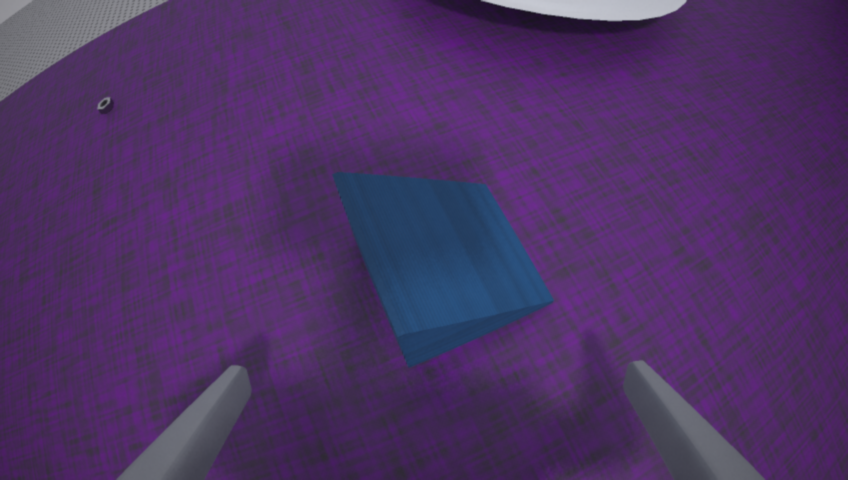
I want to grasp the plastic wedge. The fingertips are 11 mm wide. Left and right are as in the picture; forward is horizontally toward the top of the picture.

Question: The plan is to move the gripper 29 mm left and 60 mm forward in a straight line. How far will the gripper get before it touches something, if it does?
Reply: All the way
